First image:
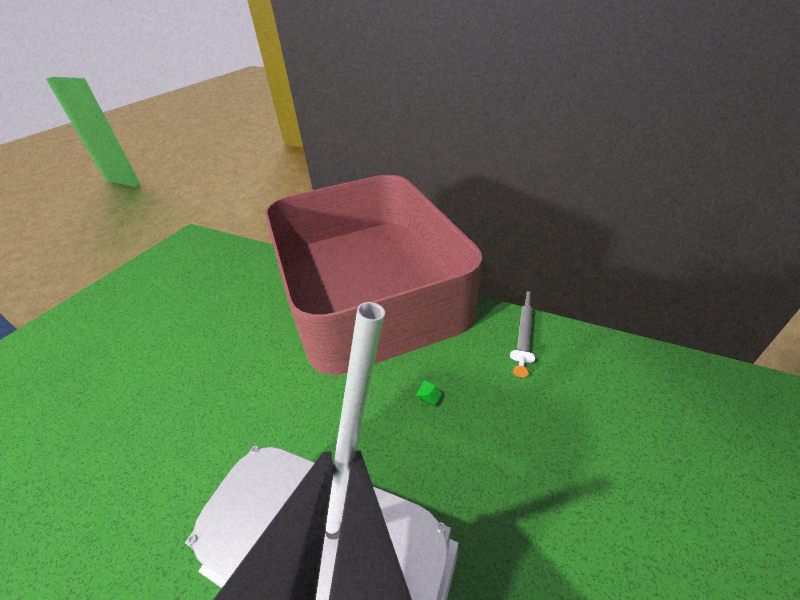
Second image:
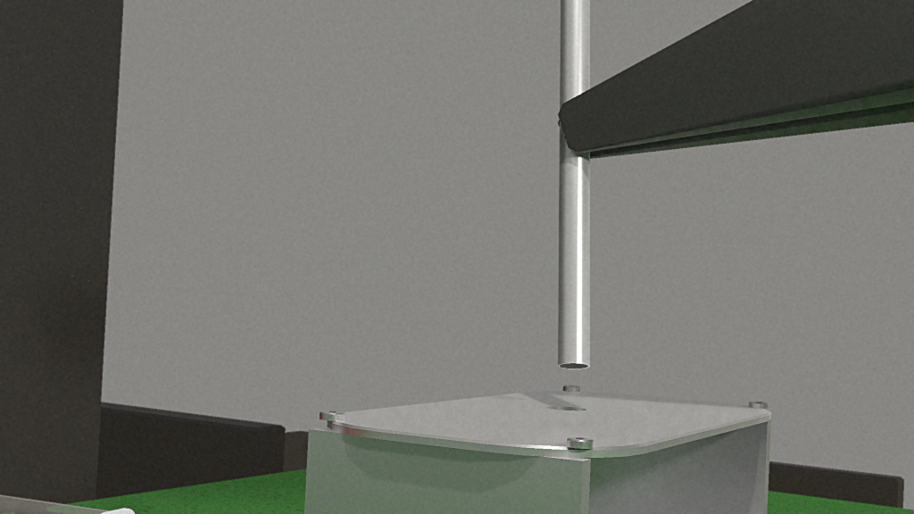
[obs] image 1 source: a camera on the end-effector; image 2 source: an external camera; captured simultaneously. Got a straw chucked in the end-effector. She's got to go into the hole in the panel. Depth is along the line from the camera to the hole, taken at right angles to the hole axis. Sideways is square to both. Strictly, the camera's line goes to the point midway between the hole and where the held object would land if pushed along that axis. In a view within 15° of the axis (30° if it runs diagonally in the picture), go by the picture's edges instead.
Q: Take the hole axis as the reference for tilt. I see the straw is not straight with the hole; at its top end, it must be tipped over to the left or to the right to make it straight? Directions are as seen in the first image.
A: It must be tipped to the left.
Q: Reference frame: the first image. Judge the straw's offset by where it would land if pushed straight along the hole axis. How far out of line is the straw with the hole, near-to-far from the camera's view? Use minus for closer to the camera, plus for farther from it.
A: -1.4 mm
